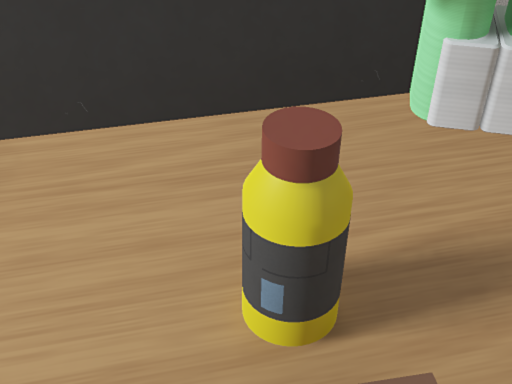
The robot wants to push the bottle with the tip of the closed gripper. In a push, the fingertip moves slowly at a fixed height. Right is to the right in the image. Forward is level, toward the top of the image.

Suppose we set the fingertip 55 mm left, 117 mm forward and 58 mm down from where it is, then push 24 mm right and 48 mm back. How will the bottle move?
It starts to tip over.
